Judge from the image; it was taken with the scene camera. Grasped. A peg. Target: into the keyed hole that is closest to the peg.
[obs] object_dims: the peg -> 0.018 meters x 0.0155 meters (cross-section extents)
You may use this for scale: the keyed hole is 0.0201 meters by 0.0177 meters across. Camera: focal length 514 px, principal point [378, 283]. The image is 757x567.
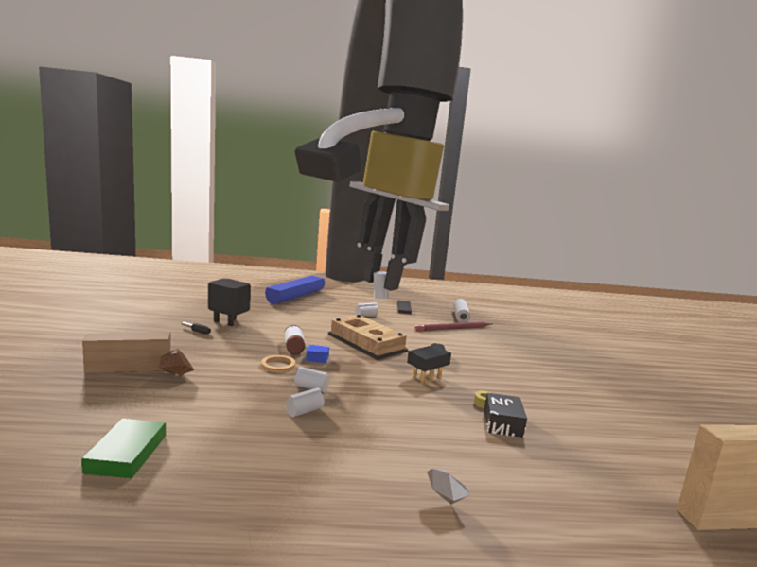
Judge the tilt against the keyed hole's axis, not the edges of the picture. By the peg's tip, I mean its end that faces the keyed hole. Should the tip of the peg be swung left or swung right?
It should be swung left.
